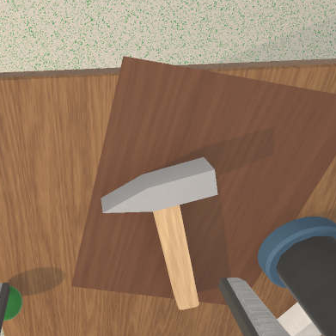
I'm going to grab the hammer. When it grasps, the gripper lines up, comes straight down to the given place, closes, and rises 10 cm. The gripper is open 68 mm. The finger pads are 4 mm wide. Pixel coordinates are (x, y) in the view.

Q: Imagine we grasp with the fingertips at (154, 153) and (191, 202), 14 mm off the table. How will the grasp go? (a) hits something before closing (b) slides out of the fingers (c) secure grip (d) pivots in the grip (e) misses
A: c
